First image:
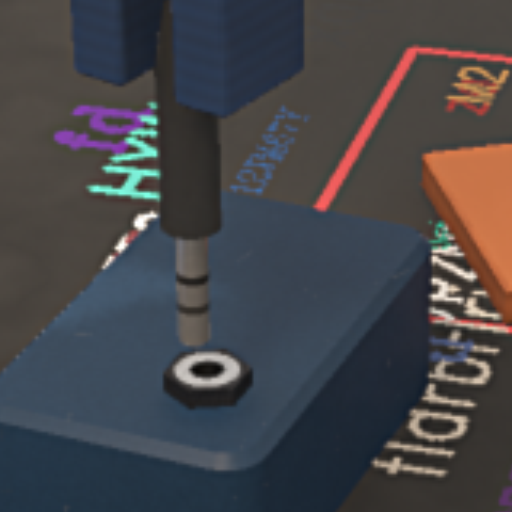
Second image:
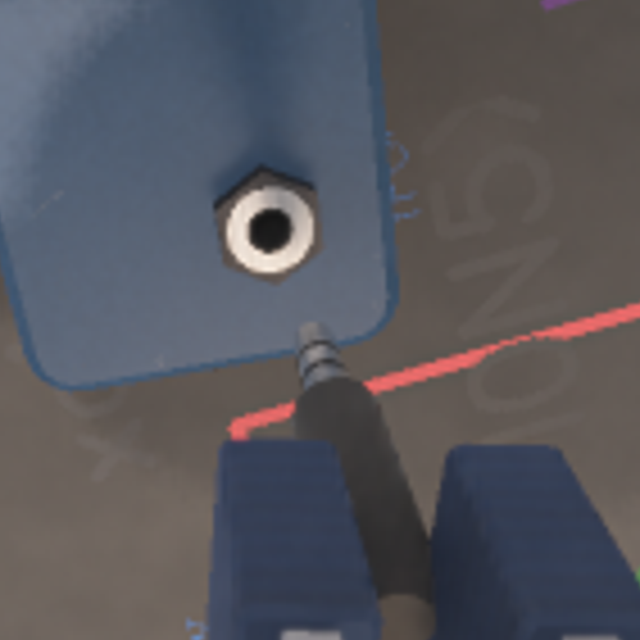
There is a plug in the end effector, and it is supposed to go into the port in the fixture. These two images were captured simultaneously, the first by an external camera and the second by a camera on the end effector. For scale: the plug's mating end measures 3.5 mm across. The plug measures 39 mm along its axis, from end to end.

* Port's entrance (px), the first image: (207, 369)
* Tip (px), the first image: (194, 341)
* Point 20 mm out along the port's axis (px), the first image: (202, 208)
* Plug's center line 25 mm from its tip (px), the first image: (188, 129)
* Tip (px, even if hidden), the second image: (313, 339)
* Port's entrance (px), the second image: (270, 230)
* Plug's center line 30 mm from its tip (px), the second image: (371, 539)
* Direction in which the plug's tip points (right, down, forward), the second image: [-0.01, -0.53, 0.85]
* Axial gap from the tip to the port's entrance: 8 mm
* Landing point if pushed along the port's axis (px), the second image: (302, 303)
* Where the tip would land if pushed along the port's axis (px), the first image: (196, 403)
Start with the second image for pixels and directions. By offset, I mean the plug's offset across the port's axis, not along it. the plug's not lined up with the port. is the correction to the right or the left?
to the left
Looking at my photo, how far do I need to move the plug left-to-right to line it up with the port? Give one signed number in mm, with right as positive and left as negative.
-1 mm
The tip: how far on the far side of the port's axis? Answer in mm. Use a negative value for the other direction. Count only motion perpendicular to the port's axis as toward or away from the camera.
7
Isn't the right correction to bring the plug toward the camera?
Yes
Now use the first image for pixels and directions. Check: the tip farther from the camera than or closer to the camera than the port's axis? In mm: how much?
Closer, 7 mm
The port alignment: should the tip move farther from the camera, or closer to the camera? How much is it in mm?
Farther, 7 mm
